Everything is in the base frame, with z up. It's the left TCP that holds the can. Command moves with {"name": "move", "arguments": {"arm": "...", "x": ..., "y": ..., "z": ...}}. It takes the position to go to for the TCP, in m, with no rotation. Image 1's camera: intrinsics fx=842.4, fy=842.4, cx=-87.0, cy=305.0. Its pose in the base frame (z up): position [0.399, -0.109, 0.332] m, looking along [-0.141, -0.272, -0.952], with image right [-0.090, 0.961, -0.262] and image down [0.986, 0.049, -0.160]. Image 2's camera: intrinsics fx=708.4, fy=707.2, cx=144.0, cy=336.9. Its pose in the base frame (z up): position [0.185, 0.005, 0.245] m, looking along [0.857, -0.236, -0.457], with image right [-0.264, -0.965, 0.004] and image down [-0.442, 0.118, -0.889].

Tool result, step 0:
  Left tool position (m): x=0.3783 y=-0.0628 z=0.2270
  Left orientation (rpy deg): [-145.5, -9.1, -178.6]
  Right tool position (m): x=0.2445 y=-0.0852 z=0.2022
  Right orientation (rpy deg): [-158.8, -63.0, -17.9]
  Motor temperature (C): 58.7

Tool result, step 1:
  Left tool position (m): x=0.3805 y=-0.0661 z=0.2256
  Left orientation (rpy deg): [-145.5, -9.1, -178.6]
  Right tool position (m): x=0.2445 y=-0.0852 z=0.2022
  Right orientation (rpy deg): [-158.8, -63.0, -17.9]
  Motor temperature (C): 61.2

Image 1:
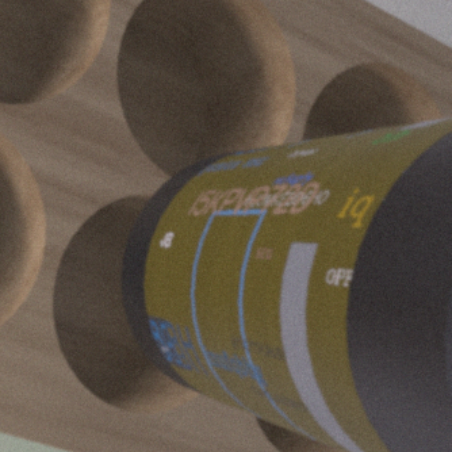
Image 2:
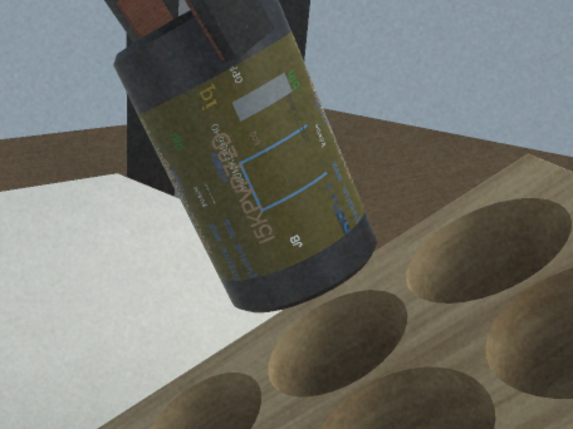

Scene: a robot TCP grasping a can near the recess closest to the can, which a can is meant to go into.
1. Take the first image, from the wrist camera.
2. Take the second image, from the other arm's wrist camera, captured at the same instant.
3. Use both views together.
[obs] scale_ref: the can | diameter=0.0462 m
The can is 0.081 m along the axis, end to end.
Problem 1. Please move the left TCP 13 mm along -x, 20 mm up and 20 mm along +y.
{"name": "move", "arguments": {"arm": "left", "x": 0.3675, "y": -0.0461, "z": 0.2456}}
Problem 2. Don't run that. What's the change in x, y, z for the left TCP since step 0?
x=0.0022 y=-0.0033 z=-0.0014
